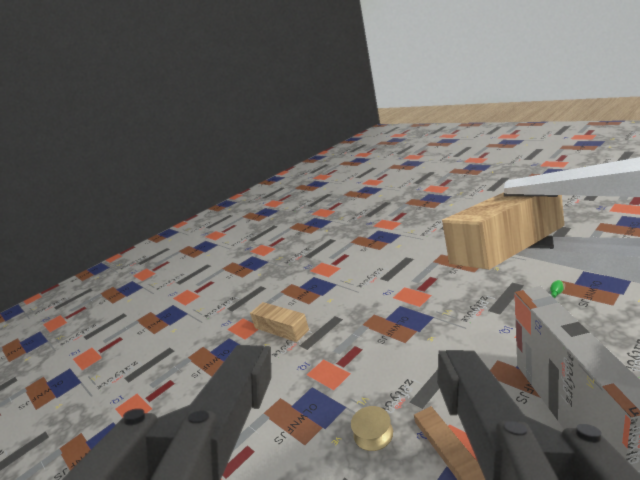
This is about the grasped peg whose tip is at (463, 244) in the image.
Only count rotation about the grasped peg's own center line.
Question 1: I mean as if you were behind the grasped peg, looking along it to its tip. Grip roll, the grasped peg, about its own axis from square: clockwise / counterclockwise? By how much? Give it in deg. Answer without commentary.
clockwise, 8 degrees

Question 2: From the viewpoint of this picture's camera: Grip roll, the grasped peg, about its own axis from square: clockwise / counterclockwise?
counterclockwise
